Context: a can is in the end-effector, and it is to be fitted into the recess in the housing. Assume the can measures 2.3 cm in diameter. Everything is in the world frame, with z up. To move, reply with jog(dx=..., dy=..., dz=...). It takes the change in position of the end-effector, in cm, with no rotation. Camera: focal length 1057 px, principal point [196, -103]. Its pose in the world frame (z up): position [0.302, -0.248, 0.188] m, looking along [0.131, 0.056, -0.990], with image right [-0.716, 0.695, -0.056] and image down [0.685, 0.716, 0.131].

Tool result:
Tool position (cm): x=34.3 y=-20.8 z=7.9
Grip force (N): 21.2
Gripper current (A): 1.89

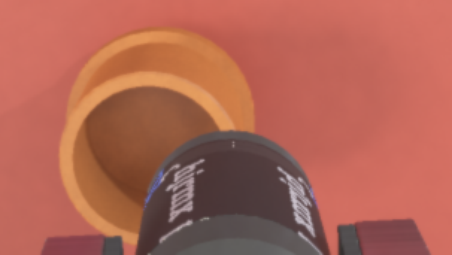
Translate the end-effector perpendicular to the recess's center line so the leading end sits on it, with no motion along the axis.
jog(dx=1.3, dy=-0.6, dz=0.0)
